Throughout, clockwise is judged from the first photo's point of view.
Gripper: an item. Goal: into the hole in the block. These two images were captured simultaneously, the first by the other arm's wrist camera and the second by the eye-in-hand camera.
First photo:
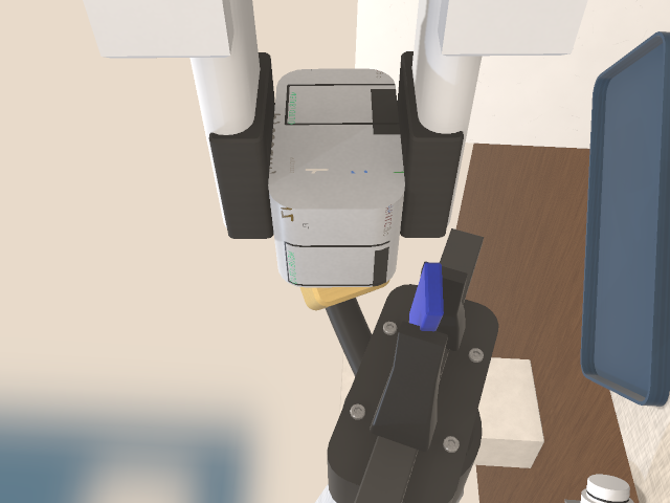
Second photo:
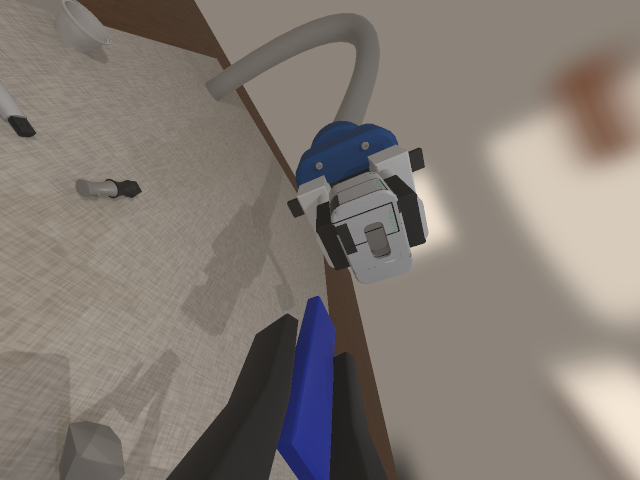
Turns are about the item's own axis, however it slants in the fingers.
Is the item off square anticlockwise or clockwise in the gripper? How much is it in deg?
20 deg anticlockwise

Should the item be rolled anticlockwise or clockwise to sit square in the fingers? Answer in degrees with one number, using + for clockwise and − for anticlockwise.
20
